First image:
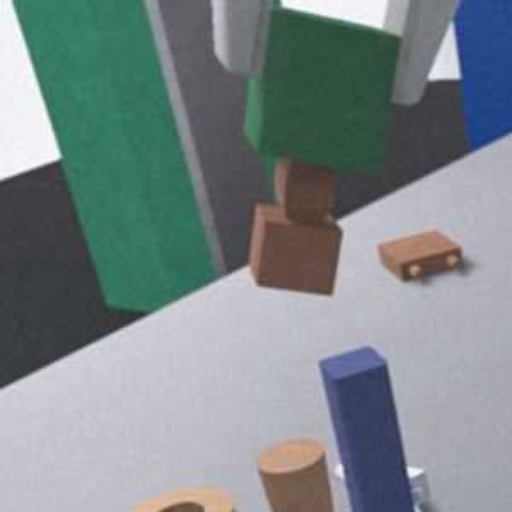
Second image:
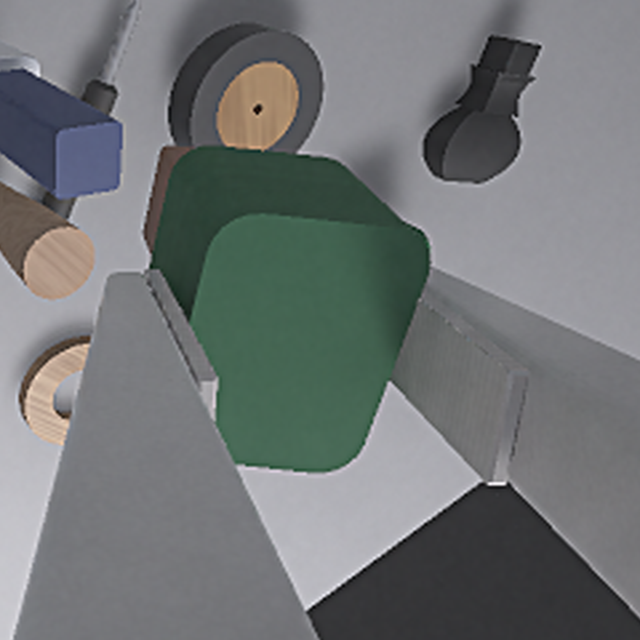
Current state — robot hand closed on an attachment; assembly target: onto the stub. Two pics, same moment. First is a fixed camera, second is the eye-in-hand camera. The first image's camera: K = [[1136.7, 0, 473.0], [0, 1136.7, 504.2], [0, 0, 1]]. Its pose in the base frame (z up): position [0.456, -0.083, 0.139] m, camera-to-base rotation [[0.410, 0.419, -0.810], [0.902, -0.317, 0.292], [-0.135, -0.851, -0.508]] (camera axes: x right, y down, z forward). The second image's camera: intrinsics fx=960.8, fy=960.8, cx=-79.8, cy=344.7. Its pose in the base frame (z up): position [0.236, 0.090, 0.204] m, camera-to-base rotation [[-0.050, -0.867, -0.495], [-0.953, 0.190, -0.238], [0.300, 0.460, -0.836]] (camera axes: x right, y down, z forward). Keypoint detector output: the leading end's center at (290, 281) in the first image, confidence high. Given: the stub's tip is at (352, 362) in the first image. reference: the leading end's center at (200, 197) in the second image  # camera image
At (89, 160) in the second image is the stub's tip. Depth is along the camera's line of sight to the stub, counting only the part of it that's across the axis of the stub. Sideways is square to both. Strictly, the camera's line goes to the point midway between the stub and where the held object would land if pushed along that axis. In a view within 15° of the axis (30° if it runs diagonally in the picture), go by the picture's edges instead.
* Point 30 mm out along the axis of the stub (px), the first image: (331, 261)
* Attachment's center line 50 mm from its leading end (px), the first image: (318, 90)
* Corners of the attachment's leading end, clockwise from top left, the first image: (248, 266), (321, 276), (334, 297), (256, 287)
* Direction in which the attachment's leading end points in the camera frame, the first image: [-0.21, 0.90, 0.39]
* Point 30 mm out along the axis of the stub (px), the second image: (155, 205)
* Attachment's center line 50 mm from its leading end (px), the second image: (260, 302)
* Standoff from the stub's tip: 27.1 mm
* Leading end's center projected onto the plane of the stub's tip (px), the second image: (136, 158)
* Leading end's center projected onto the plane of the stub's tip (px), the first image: (311, 372)

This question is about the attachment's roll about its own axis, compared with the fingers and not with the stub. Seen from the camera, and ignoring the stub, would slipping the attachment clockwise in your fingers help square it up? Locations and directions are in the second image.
No

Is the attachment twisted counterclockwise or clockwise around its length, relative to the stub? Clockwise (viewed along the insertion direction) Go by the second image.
Clockwise

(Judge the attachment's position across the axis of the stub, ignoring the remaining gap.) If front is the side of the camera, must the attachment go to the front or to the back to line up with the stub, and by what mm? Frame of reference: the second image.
To the front, 10.6 mm.

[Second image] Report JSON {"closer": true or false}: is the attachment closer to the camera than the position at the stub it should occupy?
{"closer": false}

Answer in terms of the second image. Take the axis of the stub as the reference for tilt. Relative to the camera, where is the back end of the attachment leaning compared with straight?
Toward the camera

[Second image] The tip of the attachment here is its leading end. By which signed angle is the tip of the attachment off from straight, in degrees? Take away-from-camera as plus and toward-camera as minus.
+18.0°

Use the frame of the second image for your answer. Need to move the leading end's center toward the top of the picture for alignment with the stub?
No

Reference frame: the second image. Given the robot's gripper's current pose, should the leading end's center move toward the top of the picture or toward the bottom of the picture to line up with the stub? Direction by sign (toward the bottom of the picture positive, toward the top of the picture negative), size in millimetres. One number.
6.1
